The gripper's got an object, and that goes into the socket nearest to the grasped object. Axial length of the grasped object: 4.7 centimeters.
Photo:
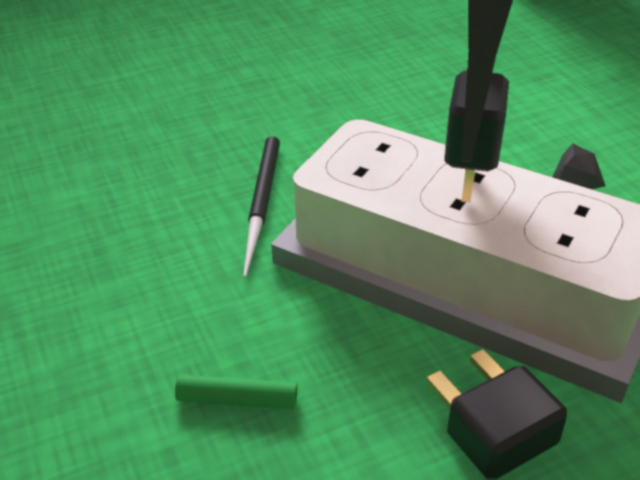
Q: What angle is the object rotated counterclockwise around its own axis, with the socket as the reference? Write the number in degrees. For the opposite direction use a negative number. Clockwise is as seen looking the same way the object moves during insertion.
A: 18
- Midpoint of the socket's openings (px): (467, 190)
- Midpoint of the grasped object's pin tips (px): (468, 184)
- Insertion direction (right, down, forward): [0.02, 0.75, 0.66]
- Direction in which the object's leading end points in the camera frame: [0.00, 0.78, 0.62]
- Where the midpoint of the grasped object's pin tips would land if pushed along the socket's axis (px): (467, 188)
